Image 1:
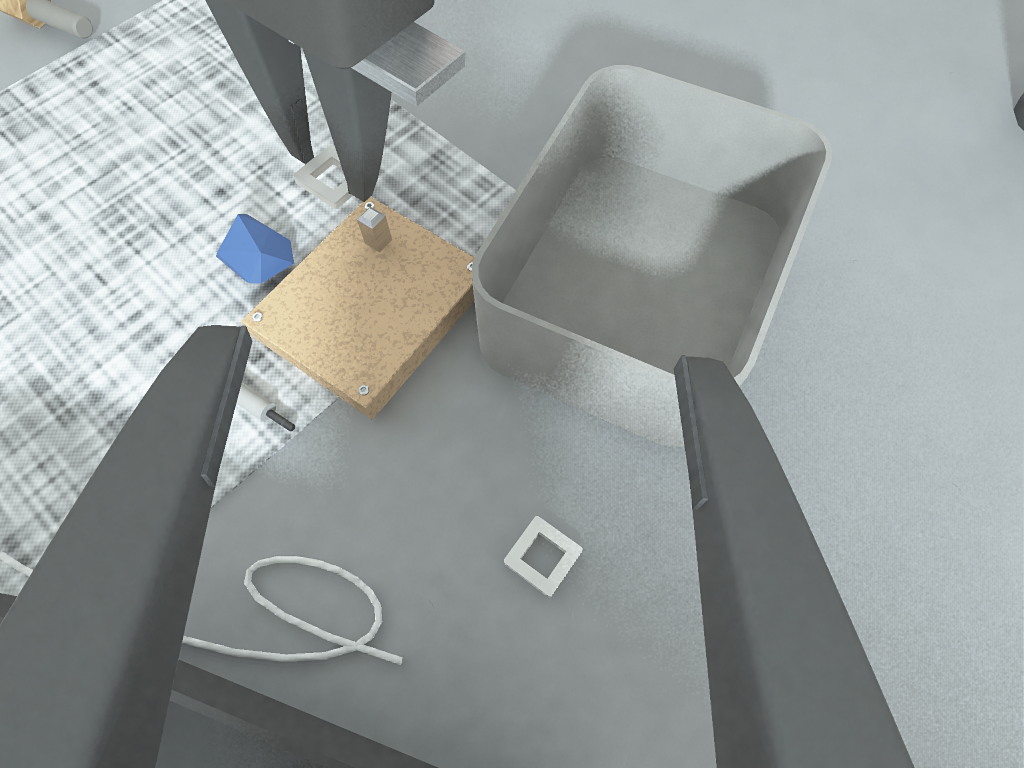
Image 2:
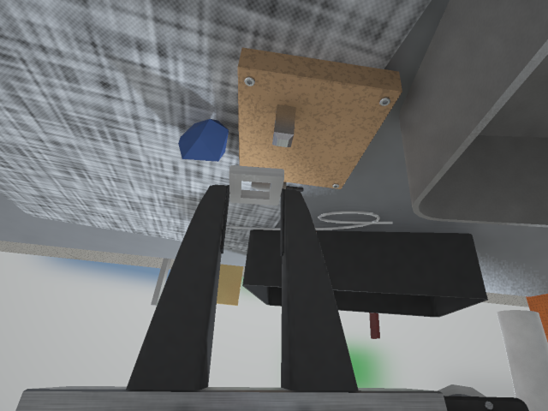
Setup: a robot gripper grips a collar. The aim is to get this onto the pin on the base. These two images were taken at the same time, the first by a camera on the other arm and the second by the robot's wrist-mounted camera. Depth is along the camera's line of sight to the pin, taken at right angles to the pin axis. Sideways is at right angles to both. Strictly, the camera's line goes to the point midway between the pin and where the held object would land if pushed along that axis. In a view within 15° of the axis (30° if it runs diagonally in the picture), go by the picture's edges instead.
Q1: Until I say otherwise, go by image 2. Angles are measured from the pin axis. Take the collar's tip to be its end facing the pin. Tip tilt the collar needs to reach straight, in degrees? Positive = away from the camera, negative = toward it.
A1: -4.4°
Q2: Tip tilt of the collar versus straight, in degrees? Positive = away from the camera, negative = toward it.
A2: +4.4°
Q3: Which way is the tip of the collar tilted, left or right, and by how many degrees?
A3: Left, 4.4 degrees
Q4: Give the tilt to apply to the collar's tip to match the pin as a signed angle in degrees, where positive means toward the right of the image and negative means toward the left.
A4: +4.4°
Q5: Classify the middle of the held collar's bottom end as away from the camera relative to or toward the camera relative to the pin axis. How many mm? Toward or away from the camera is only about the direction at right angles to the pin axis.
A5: Away, 5.1 mm
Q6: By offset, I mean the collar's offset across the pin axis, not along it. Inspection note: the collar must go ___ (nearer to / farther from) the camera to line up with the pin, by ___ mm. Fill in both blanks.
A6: Nearer to, 5.1 mm
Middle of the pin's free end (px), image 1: (370, 214)
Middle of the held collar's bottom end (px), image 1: (334, 180)
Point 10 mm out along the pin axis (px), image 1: (365, 198)
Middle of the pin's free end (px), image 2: (282, 143)
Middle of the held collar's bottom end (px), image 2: (256, 182)
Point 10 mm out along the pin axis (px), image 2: (280, 160)
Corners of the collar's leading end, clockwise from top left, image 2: (229, 164), (284, 168), (278, 197), (231, 194)
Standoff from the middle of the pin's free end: 19.6 mm
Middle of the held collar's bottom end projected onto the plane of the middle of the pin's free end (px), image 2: (260, 147)
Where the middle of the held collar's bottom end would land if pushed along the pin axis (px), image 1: (345, 212)
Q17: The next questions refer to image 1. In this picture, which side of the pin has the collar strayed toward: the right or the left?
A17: It has strayed toward the left.
